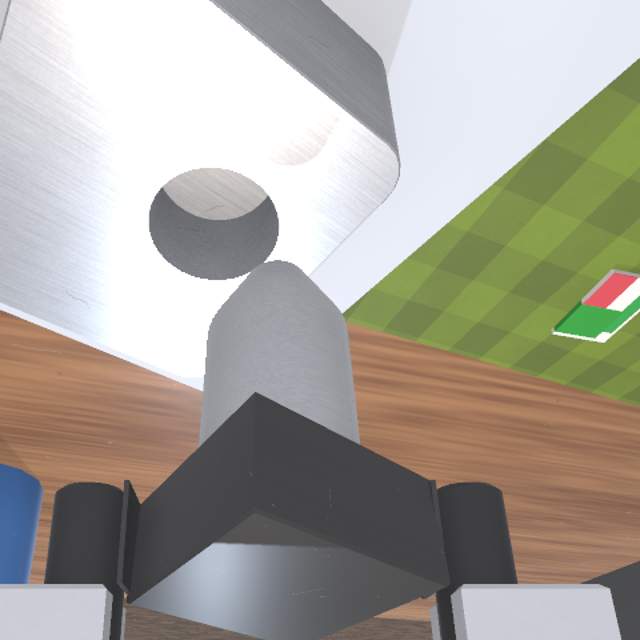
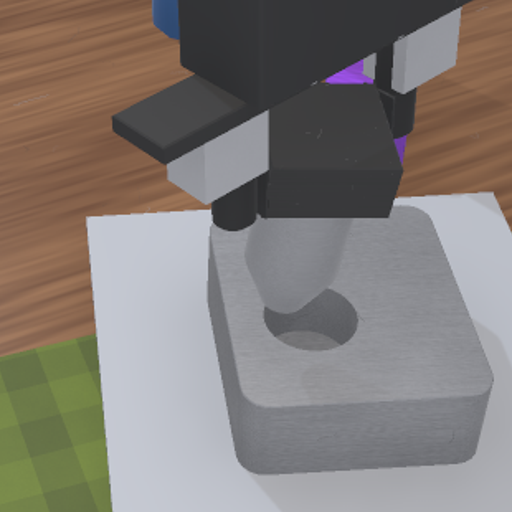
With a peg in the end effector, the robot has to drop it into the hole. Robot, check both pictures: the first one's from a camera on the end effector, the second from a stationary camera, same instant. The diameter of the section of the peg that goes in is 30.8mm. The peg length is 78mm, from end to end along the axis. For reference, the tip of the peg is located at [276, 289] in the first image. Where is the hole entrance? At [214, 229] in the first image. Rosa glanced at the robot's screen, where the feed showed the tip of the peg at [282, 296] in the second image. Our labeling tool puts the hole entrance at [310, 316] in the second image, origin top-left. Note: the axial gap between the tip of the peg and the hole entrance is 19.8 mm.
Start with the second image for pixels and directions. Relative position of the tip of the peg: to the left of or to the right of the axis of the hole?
Left
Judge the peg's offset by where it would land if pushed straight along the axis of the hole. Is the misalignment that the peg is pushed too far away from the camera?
No
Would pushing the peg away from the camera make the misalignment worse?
No
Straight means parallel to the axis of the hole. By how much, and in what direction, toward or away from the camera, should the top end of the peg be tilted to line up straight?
4° away from the camera
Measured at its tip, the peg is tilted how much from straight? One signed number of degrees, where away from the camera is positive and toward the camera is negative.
+4°
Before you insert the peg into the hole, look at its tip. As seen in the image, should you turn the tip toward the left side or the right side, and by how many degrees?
The right side, 6 degrees
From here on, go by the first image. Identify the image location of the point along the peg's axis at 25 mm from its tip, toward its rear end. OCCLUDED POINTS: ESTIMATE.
[277, 364]
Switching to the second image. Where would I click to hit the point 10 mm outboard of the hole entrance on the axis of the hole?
[312, 296]
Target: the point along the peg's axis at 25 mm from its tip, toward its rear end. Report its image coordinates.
[295, 246]
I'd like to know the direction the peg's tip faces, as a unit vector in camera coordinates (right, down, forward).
[-0.03, 0.71, 0.71]
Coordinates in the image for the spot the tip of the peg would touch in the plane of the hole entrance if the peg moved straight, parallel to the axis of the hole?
[278, 336]
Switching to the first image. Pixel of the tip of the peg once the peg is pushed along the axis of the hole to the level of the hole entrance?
[275, 229]
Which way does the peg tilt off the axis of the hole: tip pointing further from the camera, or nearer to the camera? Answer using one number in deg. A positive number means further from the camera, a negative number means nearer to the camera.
7
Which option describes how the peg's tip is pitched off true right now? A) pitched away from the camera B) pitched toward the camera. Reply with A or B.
A
